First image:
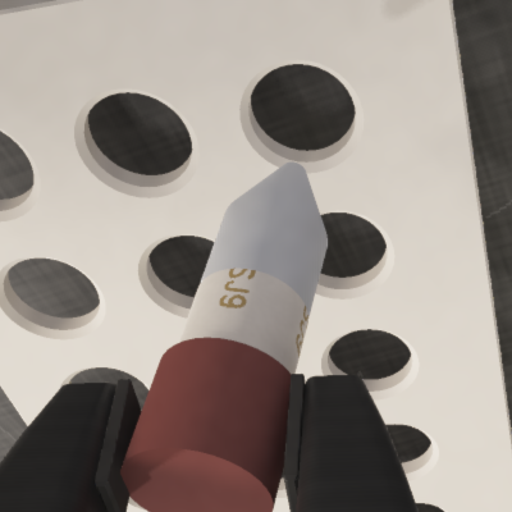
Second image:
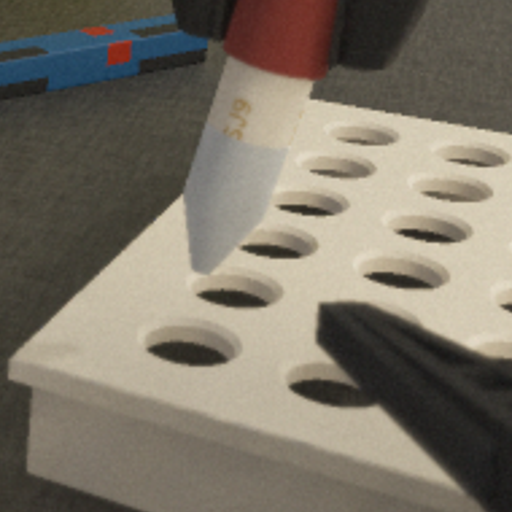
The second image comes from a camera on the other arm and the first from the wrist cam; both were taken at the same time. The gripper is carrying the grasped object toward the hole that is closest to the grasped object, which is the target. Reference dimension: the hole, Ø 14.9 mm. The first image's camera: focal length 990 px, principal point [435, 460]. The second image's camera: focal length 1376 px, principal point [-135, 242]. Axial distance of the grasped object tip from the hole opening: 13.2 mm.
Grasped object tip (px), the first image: [294, 172]
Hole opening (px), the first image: [302, 119]
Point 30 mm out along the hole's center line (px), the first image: [289, 250]
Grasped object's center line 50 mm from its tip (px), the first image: [198, 490]
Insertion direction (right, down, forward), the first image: [-0.04, -0.75, 0.66]
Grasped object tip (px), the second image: [200, 270]
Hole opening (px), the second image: [189, 340]
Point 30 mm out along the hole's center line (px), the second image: [210, 173]
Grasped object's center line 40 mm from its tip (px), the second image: [282, 36]
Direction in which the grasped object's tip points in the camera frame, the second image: [-0.20, 0.88, 0.42]
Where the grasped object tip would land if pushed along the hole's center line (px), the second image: [191, 341]
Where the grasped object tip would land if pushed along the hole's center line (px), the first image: [299, 119]
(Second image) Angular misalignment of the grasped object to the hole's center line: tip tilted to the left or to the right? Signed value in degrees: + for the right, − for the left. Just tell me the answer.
-11
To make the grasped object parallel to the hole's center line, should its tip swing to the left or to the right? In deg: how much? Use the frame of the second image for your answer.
Right, 11°
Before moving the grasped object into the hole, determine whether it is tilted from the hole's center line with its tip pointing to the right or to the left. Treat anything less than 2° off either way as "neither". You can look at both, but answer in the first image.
Right
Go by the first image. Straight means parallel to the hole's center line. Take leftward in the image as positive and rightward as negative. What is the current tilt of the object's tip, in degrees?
-7°
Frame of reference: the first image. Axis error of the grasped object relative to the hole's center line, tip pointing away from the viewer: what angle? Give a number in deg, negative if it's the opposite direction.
-8
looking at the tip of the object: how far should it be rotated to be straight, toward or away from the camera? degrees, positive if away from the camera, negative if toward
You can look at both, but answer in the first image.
+8°
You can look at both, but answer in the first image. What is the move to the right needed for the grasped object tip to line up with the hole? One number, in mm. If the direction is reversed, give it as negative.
0
